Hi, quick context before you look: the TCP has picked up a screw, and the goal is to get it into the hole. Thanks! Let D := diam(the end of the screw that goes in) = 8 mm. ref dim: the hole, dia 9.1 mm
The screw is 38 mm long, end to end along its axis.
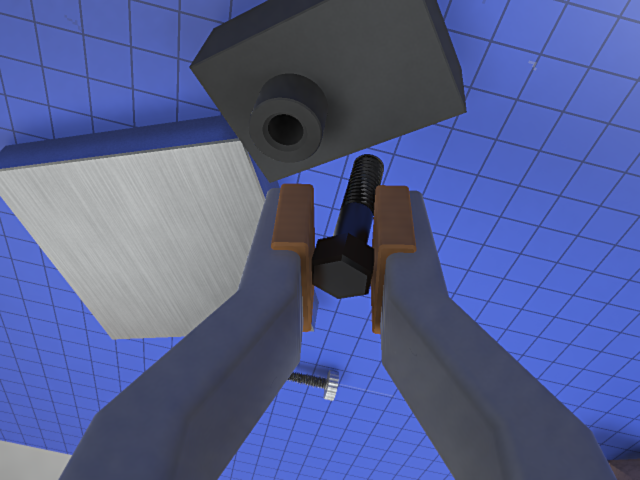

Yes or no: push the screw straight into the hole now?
No. Tilt the screw's tail end 5° right and 4° to the near side, pivoting on its leading end. Shift the screw 22.3 mm left and 2.0 mm to the near side. Then guide it straight in.
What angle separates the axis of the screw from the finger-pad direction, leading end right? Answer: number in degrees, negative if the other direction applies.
10
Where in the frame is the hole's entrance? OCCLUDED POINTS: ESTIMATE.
x=284, y=132
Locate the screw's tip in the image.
x=369, y=165
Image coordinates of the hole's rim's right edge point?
x=302, y=136
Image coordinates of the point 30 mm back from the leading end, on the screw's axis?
x=346, y=253
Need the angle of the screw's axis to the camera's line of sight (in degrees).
39°
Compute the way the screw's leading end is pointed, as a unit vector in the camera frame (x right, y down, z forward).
[0.21, -0.72, 0.66]
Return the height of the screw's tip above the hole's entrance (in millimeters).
3.8 mm
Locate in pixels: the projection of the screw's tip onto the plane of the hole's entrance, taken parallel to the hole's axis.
x=369, y=157
